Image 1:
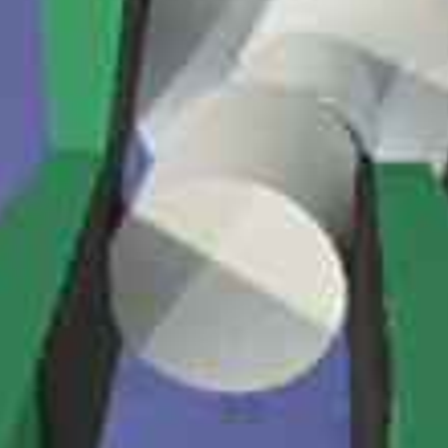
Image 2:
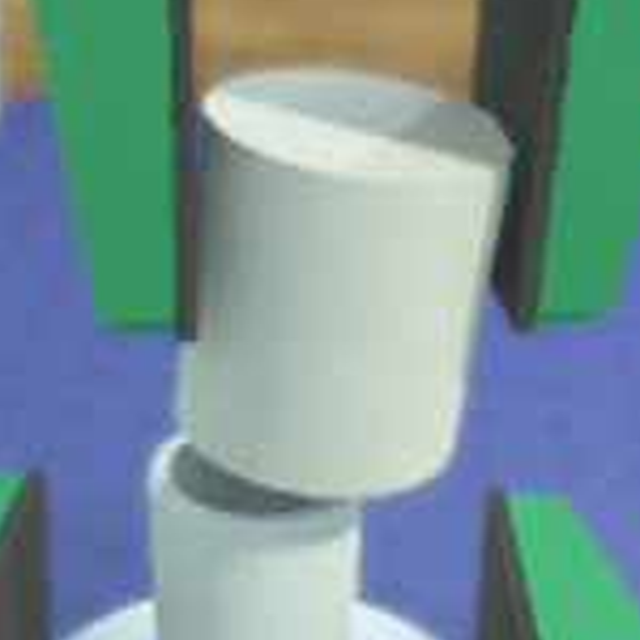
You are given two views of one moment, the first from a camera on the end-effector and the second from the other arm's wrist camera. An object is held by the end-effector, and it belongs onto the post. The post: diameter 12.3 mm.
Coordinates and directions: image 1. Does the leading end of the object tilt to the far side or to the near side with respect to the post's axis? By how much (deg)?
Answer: 0 degrees
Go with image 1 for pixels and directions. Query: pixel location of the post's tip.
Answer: (303, 167)
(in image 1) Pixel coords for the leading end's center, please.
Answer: (260, 177)
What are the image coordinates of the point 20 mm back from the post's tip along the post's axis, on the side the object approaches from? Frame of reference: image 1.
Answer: (301, 293)
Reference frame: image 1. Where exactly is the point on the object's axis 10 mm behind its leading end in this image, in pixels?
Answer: (241, 235)
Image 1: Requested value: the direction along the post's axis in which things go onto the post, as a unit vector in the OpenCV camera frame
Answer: [0.01, -0.41, 0.91]
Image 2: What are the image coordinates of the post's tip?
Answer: (256, 467)
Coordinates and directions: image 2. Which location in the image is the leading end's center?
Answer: (314, 424)
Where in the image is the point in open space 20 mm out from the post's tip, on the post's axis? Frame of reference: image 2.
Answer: (259, 131)
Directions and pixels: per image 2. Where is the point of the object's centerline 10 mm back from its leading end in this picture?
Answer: (339, 263)
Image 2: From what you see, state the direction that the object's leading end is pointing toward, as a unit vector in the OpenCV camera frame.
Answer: [-0.13, 0.83, 0.54]
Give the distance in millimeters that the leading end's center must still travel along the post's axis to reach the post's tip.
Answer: 3.0 mm
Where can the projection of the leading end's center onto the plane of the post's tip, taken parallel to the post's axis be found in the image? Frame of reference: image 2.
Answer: (312, 469)
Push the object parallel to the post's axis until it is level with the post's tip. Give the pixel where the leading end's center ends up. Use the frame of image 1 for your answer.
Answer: (261, 161)
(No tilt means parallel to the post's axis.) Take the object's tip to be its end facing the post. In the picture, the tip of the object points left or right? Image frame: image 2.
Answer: left
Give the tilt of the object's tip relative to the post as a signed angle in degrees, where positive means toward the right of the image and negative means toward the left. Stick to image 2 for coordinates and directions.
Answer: -6°
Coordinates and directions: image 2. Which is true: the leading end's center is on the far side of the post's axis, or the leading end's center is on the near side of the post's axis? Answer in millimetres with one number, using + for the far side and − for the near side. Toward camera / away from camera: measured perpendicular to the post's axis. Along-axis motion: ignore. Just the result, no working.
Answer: -0.1
